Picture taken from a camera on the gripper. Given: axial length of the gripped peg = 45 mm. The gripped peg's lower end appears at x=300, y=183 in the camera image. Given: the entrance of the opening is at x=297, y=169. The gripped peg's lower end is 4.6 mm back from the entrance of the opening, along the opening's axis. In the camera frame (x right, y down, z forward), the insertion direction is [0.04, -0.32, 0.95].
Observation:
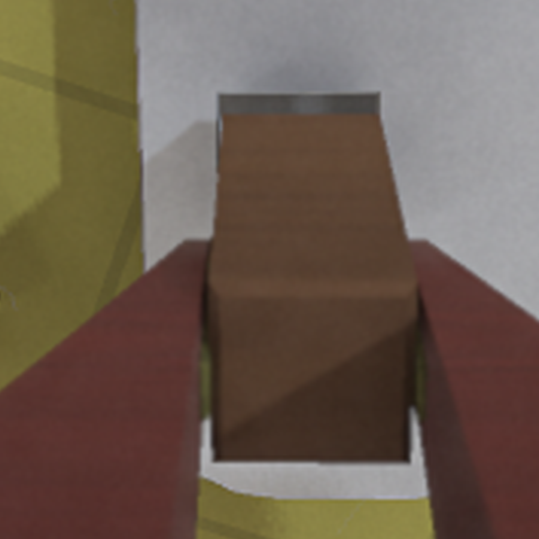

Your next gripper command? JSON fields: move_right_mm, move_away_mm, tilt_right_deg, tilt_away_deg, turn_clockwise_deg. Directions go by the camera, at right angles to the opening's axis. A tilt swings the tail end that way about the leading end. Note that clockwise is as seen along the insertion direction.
{"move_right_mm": -0.2, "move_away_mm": 0.0, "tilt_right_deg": 0, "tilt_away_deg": 0, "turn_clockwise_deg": 0}
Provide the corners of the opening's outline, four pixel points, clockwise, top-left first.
x=218, y=94, x=378, y=94, x=374, y=241, x=220, y=241
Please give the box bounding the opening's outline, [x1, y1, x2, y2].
[218, 94, 378, 241]
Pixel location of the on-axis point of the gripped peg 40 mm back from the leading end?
x=310, y=351
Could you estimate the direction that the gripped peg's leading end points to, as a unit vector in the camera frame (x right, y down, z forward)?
[0.04, -0.32, 0.95]
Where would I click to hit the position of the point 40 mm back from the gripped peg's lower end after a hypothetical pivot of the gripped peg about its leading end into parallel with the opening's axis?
x=310, y=351
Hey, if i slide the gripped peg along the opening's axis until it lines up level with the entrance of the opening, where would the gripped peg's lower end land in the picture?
x=299, y=169
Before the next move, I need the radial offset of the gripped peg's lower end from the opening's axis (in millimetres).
0.2 mm
